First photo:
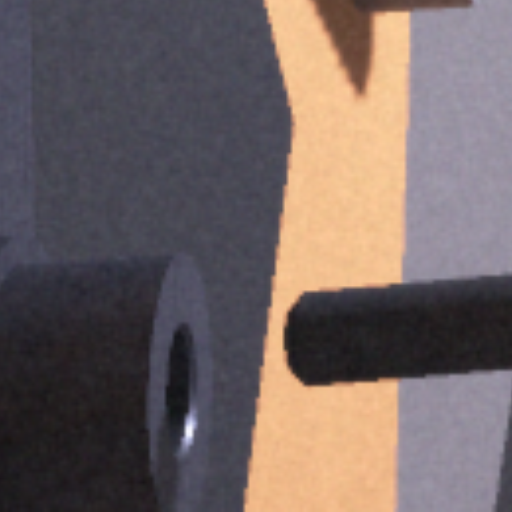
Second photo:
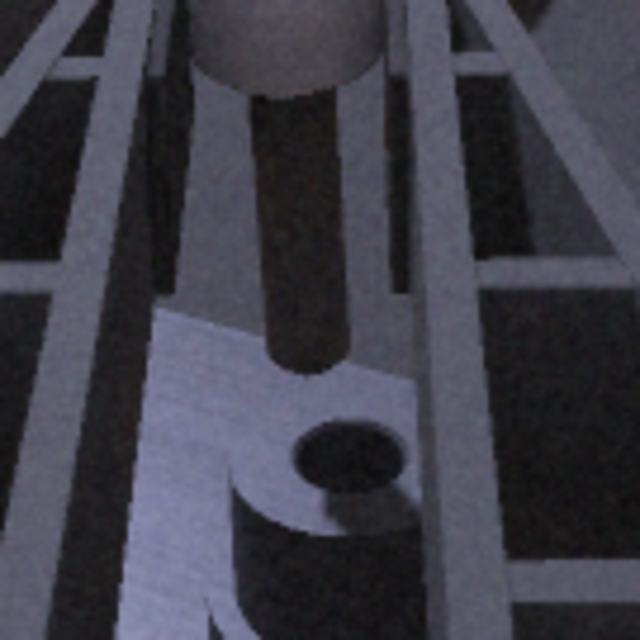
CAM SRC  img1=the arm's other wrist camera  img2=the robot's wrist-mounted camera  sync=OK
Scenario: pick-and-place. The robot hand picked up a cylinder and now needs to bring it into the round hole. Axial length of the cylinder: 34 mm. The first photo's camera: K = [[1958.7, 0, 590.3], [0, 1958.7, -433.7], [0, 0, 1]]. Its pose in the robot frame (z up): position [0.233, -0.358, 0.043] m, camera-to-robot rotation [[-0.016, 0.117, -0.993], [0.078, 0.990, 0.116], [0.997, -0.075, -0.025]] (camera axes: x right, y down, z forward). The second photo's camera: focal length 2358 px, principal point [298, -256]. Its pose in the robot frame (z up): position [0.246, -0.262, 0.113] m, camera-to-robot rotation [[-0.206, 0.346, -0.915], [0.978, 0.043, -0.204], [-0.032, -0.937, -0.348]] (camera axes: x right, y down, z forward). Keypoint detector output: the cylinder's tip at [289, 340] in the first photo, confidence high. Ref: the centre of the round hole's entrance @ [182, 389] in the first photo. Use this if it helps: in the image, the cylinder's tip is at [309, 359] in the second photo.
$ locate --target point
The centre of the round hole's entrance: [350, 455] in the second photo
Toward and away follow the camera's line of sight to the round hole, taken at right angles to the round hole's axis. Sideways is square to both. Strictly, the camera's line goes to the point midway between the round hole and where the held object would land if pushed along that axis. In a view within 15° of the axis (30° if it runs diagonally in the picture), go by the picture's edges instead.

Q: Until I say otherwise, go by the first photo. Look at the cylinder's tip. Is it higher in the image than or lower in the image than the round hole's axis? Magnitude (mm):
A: 3 mm higher

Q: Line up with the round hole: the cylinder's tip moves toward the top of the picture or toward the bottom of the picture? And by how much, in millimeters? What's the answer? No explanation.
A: 3 mm down

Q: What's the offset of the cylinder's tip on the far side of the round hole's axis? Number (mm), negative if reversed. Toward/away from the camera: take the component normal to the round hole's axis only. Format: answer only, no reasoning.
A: -1
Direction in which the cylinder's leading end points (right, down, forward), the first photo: [-0.99, 0.10, 0.03]
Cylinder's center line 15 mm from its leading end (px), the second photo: [297, 172]
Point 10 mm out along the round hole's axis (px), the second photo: [347, 335]
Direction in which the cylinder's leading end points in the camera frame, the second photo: [0.06, 0.94, 0.35]
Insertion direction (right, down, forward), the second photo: [0.03, 0.94, 0.35]
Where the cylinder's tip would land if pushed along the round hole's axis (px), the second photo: [312, 448]
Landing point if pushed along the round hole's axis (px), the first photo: [178, 347]
